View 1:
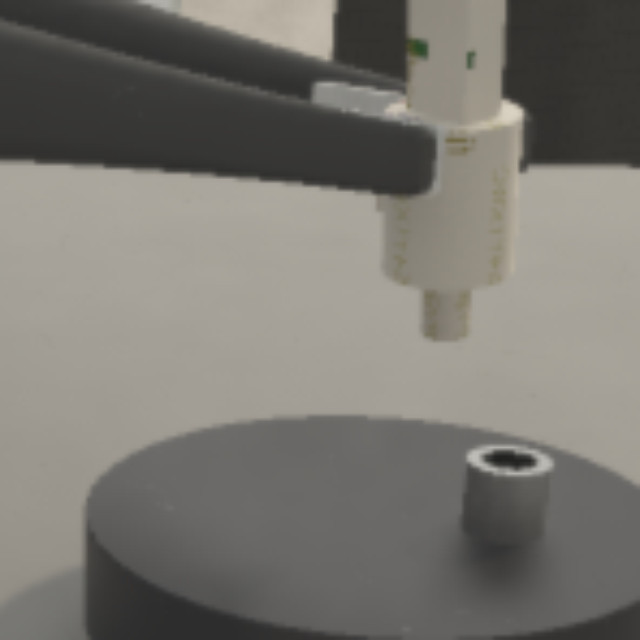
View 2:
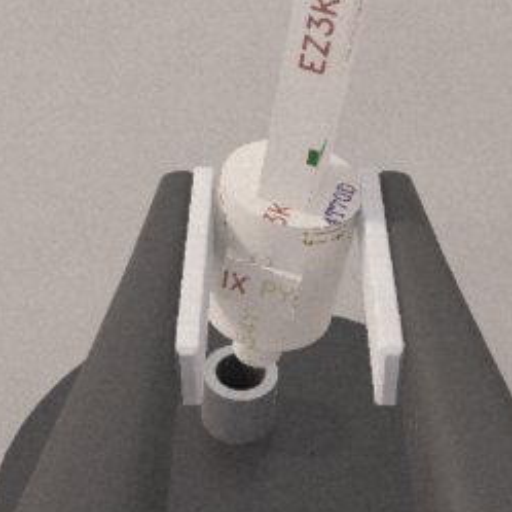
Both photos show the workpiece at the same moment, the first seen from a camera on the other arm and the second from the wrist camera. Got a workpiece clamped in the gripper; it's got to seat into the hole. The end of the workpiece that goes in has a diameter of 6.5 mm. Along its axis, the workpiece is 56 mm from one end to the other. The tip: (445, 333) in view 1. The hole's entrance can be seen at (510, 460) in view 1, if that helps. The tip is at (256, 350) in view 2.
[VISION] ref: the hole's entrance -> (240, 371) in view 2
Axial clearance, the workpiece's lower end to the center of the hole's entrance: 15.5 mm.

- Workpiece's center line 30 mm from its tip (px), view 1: (453, 100)
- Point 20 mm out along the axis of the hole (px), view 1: (526, 312)
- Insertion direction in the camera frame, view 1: [-0.03, 0.88, 0.48]
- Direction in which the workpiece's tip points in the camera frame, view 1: [0.03, 0.84, 0.55]
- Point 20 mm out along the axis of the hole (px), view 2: (246, 271)
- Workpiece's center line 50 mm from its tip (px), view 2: (328, 20)
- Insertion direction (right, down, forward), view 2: [-0.06, 0.82, 0.57]
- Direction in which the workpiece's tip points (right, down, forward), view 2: [-0.16, 0.81, 0.57]
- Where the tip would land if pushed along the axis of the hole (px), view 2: (250, 427)
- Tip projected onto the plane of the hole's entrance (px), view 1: (434, 445)

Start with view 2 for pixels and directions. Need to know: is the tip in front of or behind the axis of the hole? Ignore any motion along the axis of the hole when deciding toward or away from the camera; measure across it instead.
In front

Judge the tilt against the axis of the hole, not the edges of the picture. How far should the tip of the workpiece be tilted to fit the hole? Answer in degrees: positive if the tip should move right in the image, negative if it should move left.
+6°

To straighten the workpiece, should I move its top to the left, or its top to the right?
Top to the left

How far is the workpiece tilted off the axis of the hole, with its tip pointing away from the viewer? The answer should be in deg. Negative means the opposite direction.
0

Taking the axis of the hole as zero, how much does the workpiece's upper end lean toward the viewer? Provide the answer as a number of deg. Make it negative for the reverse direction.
0
